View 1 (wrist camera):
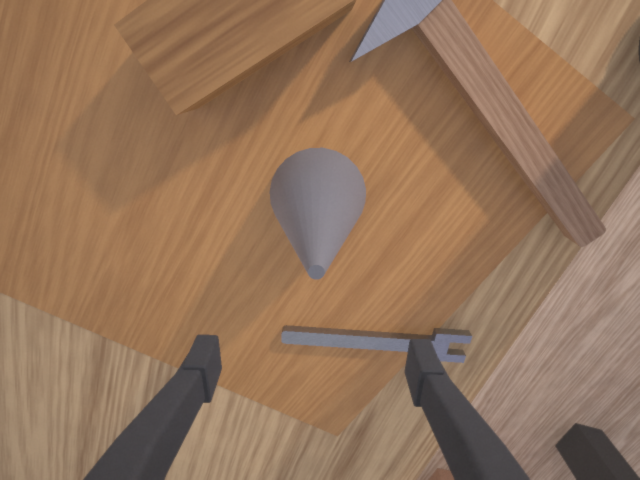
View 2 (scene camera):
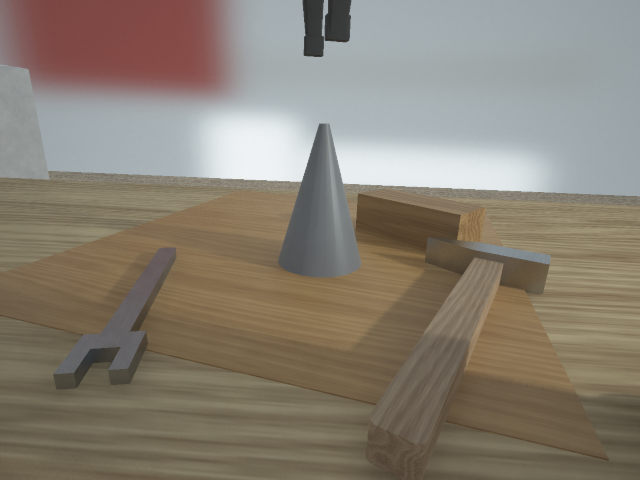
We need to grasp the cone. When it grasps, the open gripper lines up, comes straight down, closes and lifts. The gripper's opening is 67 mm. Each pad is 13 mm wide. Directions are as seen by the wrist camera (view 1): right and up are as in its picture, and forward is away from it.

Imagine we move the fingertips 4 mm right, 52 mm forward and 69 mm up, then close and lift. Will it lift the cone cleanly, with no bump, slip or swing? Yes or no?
No
